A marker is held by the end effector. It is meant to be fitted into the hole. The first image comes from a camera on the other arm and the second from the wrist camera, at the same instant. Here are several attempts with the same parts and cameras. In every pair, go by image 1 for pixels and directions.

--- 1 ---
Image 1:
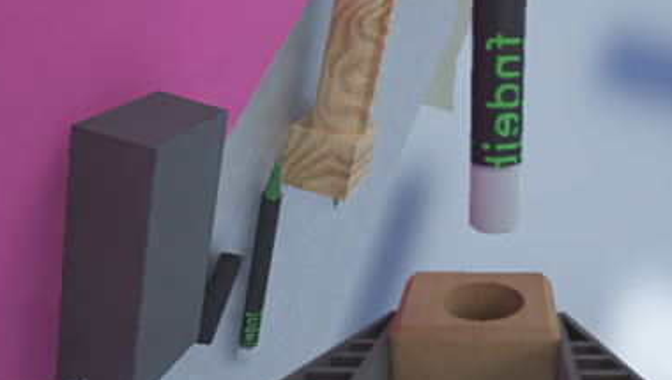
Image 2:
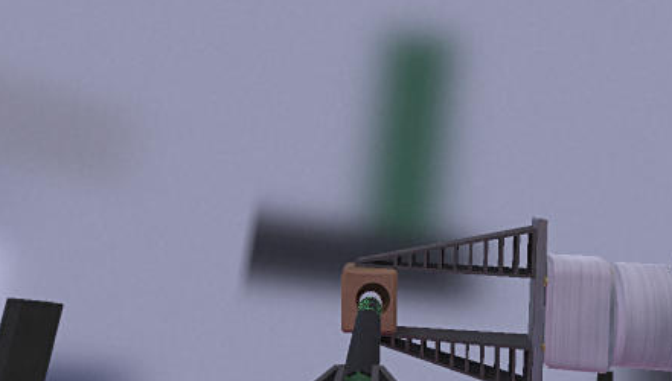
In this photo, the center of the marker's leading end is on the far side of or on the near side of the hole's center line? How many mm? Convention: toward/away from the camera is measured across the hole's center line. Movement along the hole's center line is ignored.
0.8 mm to the far side
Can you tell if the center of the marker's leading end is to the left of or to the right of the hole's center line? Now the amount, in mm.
2.2 mm right
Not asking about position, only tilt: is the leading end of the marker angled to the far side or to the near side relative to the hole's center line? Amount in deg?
0°

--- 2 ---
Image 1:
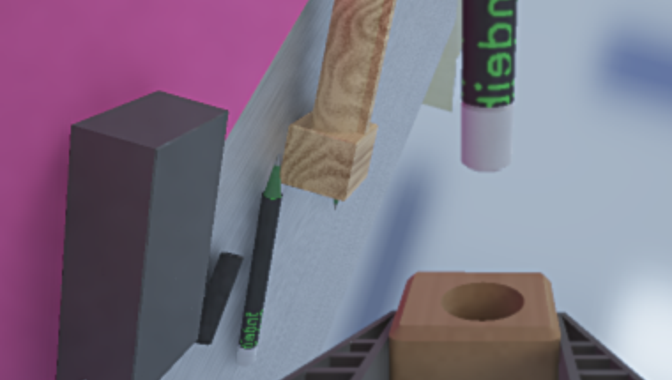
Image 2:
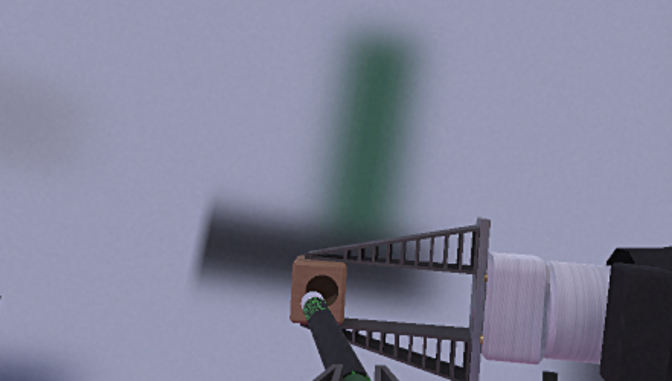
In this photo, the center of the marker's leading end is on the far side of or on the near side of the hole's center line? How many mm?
3.6 mm to the far side
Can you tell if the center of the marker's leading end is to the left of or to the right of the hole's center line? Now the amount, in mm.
0.2 mm right
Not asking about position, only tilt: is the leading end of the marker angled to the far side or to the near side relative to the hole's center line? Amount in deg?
9° to the far side

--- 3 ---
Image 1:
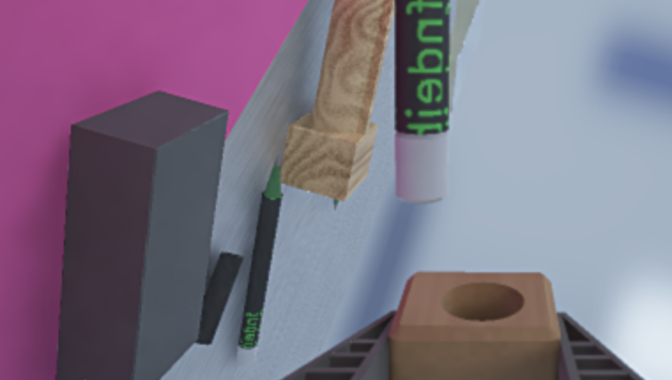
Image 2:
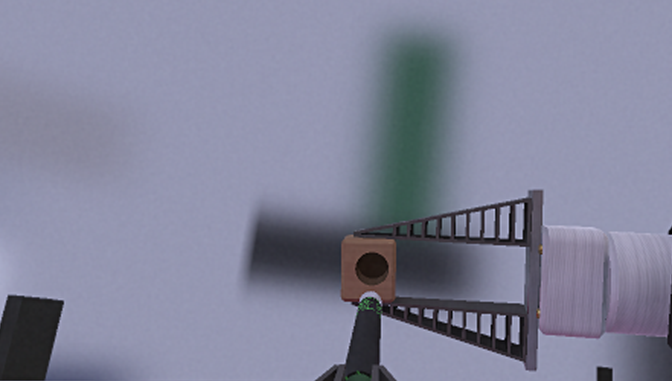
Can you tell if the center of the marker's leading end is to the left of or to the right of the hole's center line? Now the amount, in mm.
13.5 mm left
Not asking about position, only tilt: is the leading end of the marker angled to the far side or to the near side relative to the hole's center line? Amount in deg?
0°
